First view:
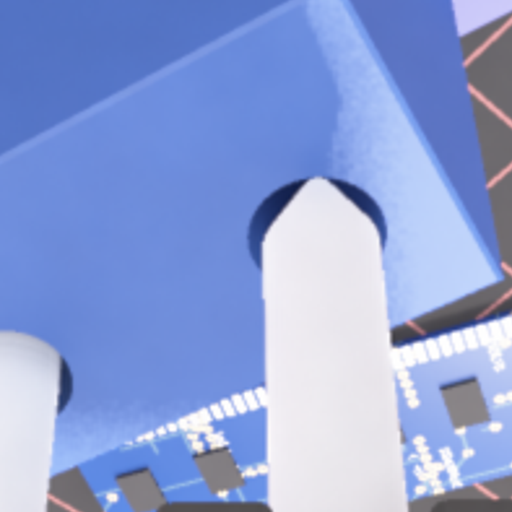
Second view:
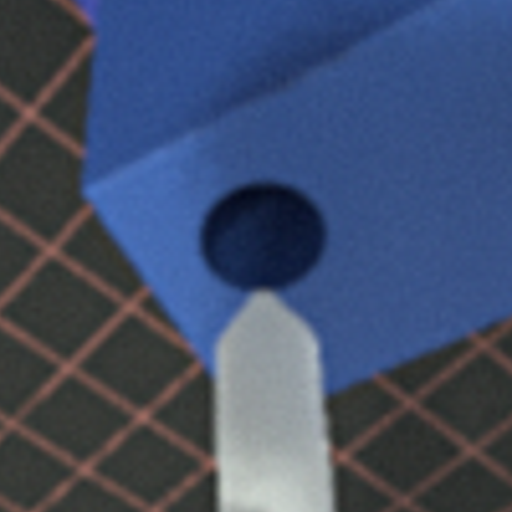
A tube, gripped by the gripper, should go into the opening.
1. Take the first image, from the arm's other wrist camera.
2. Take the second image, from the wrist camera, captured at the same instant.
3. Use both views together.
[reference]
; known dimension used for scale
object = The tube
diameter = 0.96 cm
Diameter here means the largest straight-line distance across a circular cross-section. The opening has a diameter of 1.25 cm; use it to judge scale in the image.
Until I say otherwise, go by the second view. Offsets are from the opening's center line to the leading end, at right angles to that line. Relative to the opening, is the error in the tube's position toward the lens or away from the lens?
Away from the lens
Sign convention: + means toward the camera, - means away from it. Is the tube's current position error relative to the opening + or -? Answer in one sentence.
The error is -.
